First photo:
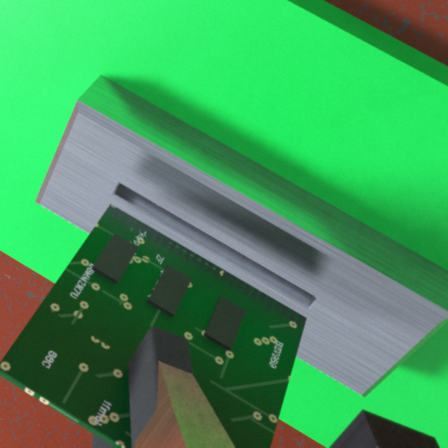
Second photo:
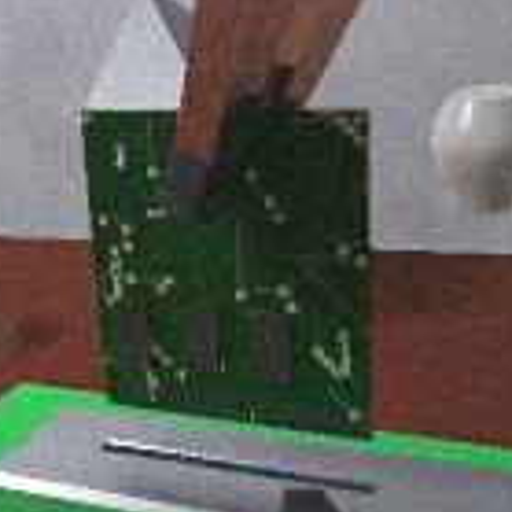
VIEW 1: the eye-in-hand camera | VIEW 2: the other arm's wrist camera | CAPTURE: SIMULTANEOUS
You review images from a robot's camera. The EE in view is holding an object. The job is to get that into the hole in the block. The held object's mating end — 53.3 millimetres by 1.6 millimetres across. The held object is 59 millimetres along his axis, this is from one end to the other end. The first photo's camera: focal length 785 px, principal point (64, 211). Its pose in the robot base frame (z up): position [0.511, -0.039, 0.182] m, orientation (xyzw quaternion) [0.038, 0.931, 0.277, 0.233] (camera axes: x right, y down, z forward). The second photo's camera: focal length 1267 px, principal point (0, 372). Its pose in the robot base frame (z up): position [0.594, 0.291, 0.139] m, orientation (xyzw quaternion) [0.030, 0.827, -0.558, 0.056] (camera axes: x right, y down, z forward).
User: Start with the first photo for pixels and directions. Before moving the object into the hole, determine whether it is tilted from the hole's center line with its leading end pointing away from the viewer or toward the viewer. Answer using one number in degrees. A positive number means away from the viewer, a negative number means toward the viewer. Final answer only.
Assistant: 0.5
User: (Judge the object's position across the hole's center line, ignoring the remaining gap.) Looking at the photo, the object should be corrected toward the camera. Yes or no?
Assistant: No
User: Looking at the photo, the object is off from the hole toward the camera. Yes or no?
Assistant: Yes
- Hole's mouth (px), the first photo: (212, 245)
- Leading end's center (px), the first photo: (205, 261)
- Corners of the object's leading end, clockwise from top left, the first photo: (113, 204), (304, 315), (300, 319), (110, 209)
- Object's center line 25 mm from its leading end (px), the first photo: (174, 328)
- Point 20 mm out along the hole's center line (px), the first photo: (188, 294)
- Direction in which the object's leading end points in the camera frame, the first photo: [0.41, -0.53, 0.74]
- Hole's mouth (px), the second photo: (231, 465)
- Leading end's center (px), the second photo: (232, 420)
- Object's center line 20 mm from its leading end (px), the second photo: (227, 321)
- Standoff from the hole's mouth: 8.7 mm
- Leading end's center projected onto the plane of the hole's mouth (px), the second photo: (235, 461)
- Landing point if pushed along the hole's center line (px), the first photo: (215, 241)
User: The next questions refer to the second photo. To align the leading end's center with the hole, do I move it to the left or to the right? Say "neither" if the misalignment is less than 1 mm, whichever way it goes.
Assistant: neither
